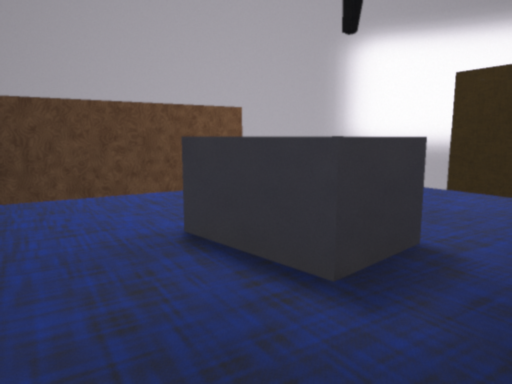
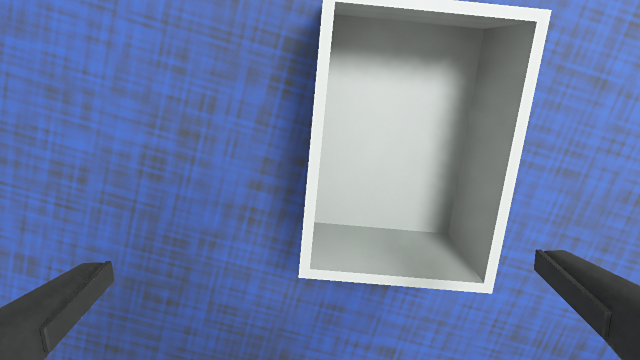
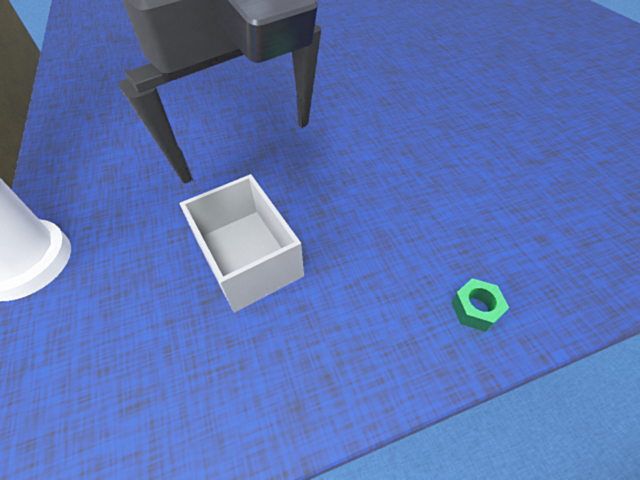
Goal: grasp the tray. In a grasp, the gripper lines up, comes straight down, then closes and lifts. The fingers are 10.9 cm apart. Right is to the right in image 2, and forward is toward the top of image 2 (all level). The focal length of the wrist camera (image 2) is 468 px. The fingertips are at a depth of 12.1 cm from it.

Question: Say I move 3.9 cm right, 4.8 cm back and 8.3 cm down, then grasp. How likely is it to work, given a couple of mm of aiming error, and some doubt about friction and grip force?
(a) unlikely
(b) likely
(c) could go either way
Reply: a
